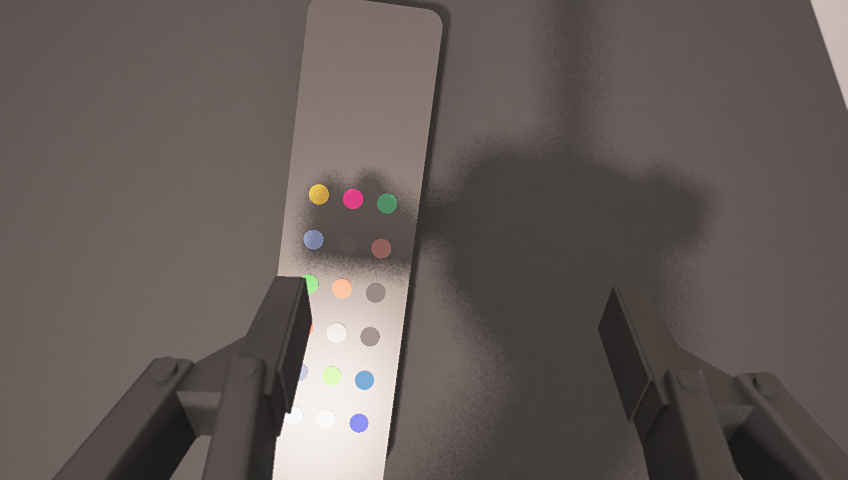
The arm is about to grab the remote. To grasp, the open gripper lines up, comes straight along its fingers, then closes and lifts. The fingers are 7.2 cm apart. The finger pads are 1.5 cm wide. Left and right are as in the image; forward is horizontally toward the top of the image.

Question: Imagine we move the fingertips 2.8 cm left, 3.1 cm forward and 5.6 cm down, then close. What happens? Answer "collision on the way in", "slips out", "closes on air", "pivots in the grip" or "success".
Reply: success
